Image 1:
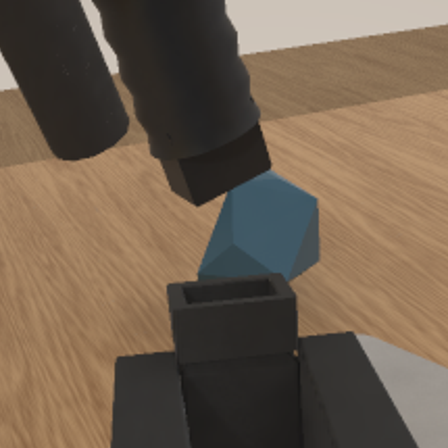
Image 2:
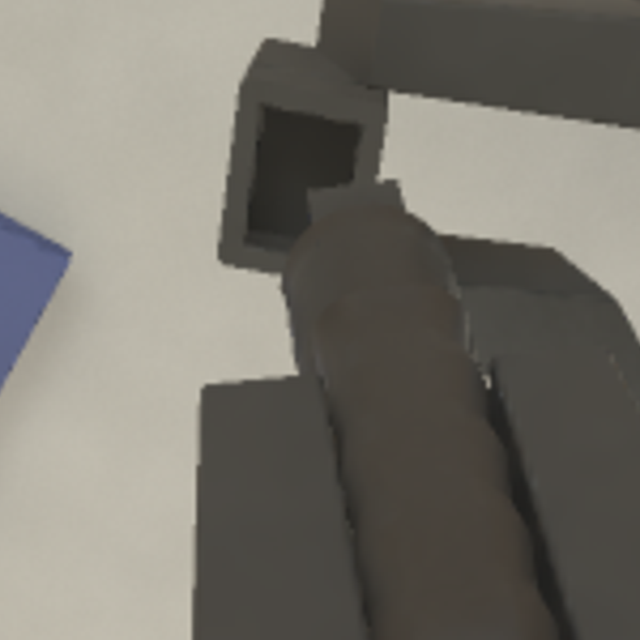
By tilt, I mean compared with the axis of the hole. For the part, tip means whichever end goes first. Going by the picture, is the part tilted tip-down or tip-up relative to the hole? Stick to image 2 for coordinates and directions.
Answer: tip-up
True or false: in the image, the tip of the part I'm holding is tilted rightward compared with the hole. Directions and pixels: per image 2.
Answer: False
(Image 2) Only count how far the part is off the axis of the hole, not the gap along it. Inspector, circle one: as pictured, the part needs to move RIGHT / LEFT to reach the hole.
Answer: Left
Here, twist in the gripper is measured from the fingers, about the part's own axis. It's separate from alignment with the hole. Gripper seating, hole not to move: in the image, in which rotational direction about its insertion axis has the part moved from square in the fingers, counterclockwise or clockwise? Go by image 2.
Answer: Counterclockwise
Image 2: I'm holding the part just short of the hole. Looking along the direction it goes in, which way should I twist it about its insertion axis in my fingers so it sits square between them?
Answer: Clockwise
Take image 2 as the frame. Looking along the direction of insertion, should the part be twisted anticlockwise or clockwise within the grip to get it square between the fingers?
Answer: clockwise
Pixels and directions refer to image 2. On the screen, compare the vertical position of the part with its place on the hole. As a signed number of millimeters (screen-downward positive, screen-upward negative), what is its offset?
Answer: +1.2 mm
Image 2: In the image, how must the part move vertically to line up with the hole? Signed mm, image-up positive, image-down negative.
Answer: +1.2 mm
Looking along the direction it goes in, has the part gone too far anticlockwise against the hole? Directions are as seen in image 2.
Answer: Yes
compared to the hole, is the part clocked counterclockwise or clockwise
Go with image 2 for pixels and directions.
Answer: counterclockwise
